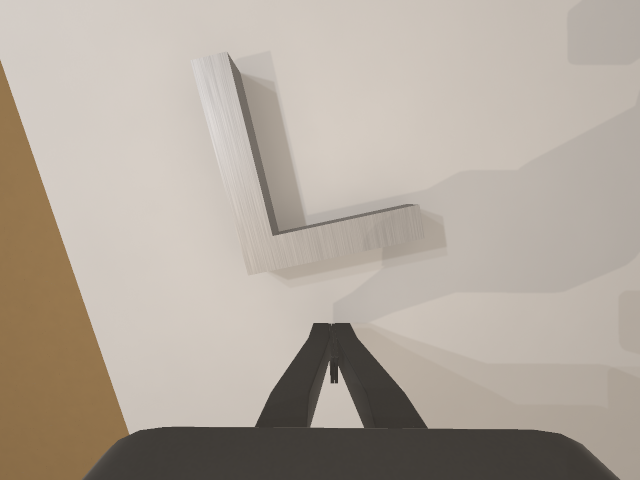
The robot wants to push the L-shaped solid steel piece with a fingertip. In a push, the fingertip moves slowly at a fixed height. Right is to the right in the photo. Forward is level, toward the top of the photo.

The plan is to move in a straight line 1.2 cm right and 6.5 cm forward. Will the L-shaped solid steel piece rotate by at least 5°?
Yes.
